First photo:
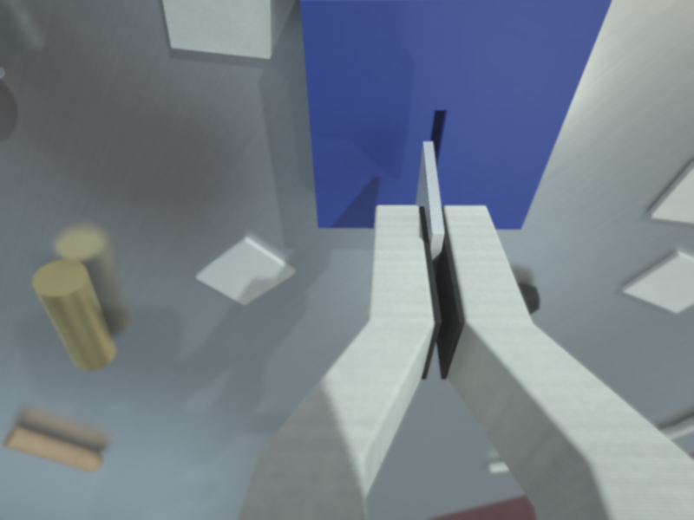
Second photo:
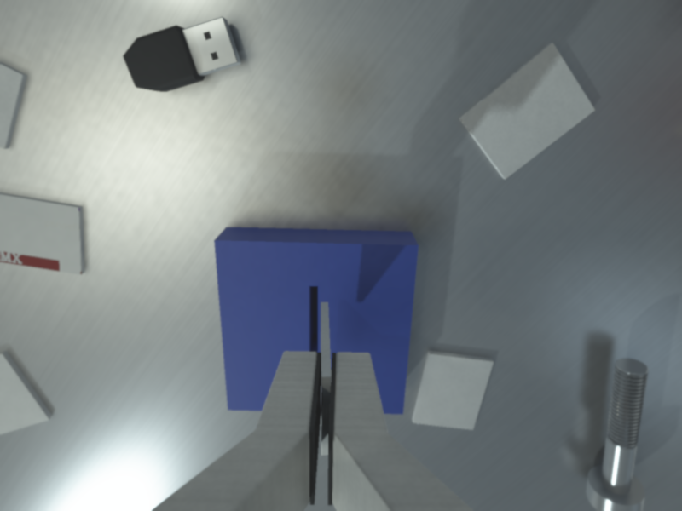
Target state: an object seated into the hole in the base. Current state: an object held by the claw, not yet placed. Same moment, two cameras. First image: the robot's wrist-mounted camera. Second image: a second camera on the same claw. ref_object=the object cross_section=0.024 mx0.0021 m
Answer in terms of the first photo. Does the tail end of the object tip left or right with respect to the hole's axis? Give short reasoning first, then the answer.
Leading end at [422, 185]
10 mm back along its center line: [424, 210]
If it were straight, that would be at [426, 213]
The difference has a component of 1.6 px left
At about 4.46 px/mm, that's 1.6 / 4.46 = 0.4 mm
Its tail end leans asin(0.4 / 10) = 2° that way, so its leading end points right
=> left
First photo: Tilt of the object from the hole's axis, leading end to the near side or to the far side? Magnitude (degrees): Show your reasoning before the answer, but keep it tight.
If it were straight, the object would be seen about 39° from end-on
It's seen about 34° from end-on
Its tail end leans 39 - 34 = 5° to the near side, so its leading end points to the far side
=> 5 degrees to the far side
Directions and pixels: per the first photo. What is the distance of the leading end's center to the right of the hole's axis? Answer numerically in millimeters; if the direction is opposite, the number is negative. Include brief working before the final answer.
Leading end at [422, 185], hole at [433, 154]
Gap along the axis ≈ 11.5 mm
Pushed straight in, it lands at [418, 158]
Its miss has a component of 15.6 px left
Scale that way ≈ 3.93 px/mm
Offset = 15.6 / 3.93 = 4.0 mm
=> -4.0
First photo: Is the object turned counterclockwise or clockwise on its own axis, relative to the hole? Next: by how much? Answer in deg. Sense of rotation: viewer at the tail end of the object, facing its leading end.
0 degrees
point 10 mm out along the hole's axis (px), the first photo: [437, 178]
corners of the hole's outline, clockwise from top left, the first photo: [435, 111], [445, 111], [431, 191], [422, 191]
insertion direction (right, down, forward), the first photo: [0.02, -0.74, 0.67]
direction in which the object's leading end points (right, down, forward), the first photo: [0.08, -0.69, 0.72]
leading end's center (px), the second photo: [324, 336]
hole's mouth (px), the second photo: [314, 321]
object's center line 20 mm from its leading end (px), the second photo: [325, 382]
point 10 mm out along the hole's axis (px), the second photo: [311, 337]
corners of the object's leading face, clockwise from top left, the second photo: [320, 302], [328, 302], [327, 369], [320, 369]
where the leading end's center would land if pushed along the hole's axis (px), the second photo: [325, 318]
